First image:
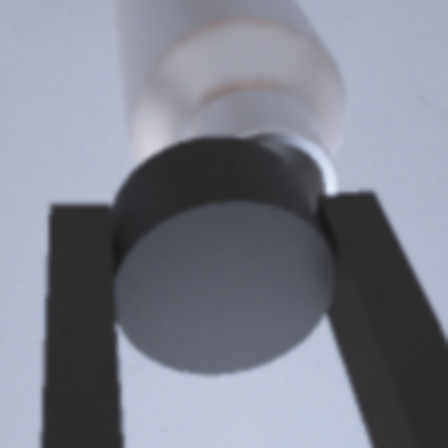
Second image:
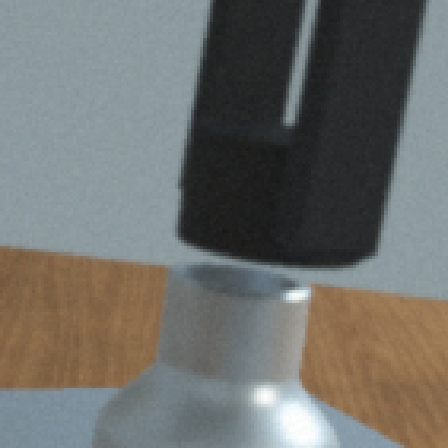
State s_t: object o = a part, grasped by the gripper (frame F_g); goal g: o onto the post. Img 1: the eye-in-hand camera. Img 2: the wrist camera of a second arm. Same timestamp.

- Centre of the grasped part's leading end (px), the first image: (208, 221)
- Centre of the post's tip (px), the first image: (265, 195)
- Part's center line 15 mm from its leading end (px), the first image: (225, 291)
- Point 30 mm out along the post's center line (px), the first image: (314, 337)
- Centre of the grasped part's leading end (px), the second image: (268, 248)
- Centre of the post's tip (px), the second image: (240, 277)
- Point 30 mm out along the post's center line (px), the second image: (270, 64)
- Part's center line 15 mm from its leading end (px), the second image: (284, 138)
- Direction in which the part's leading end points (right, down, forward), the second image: [-0.15, 0.97, 0.19]
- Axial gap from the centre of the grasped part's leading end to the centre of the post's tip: 6 mm
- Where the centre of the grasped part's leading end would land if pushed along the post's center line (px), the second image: (262, 292)
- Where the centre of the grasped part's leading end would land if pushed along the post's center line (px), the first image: (203, 196)
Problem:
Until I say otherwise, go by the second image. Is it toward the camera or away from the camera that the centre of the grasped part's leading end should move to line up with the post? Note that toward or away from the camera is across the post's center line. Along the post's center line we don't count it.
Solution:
Away
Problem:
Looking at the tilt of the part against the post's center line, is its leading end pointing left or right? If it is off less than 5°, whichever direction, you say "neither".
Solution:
neither
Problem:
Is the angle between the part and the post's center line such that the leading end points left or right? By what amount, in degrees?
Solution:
Left, 0.1°
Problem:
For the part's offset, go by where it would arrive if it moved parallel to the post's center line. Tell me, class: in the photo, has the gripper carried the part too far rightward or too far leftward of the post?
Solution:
It has carried it too far rightward.
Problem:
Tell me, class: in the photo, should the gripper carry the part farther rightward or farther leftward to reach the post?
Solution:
It should carry it farther leftward.
